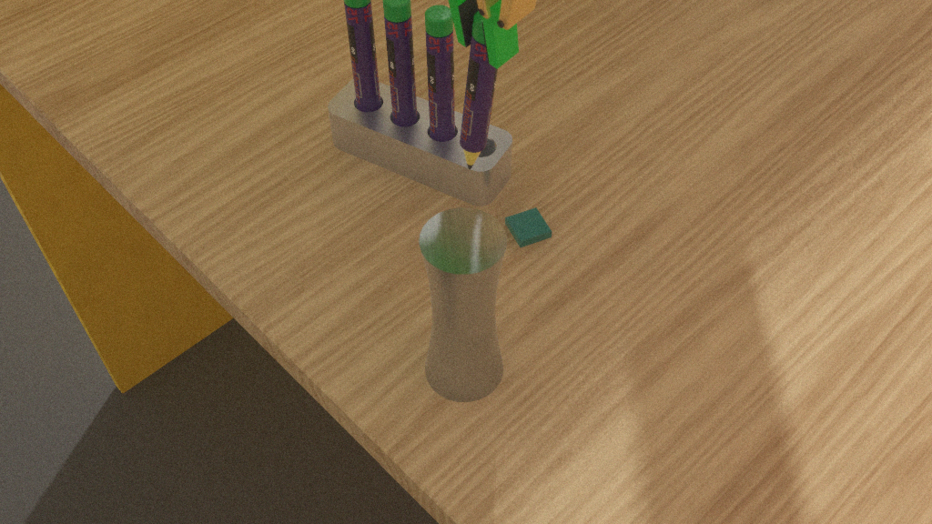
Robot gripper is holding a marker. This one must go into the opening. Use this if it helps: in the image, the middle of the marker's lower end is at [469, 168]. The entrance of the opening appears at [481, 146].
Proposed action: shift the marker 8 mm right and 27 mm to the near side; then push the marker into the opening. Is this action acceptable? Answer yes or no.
No. That move goes the wrong way. Swing the marker's upper end 5.0° left and 4.2° to the far side, pivoting on its bottom. Move the marker 8 mm right and 27 mm to the far side. Then slide it straight in.
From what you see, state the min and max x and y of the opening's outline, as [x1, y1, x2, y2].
[466, 136, 495, 156]
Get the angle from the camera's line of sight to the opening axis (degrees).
46.3
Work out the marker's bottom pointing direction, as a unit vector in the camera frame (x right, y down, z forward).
[-0.08, 0.57, 0.82]
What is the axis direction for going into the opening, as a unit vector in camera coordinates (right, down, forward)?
[0.00, 0.63, 0.77]
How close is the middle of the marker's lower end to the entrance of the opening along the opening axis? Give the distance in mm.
4 mm
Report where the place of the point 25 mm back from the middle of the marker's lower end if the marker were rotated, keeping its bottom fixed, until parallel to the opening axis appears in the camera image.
[469, 142]
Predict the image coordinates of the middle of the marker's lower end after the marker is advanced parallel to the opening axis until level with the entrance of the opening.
[469, 172]
